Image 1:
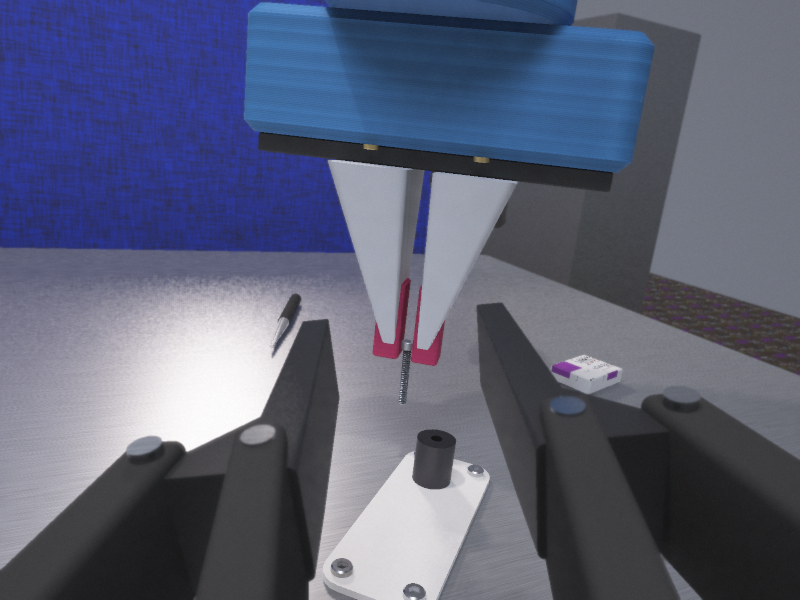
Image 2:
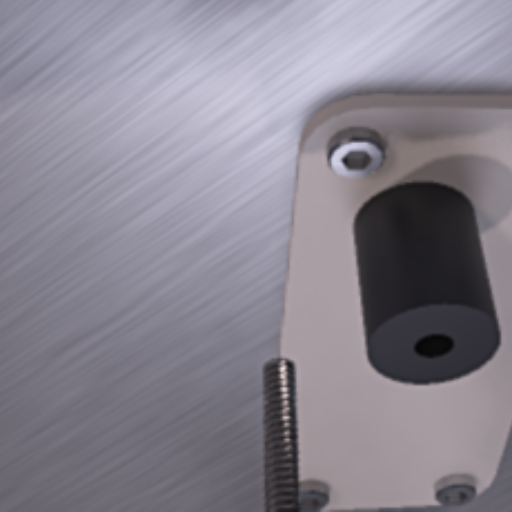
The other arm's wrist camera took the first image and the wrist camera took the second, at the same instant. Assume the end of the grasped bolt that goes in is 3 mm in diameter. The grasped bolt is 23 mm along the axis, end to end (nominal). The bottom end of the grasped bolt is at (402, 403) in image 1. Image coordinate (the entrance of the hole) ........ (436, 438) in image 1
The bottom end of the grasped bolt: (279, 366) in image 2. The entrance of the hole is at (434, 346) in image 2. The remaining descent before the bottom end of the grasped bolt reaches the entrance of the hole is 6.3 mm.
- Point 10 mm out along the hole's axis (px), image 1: (440, 411)
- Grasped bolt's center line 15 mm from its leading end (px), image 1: (406, 363)
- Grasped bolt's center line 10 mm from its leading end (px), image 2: (281, 473)
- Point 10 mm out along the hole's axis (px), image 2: (449, 440)
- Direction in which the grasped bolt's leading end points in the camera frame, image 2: [-0.09, -0.62, 0.78]
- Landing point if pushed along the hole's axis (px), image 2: (276, 306)
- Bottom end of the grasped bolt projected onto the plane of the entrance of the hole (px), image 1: (400, 419)
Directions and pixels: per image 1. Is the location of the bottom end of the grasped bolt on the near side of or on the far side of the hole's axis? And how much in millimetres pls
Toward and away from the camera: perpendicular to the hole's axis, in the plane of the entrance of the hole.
10.8 mm to the far side
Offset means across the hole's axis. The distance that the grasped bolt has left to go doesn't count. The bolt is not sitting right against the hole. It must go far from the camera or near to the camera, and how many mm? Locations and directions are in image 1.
Near to the camera, by 10.8 mm.
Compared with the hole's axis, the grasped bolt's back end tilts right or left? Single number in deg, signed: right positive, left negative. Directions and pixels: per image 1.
-1
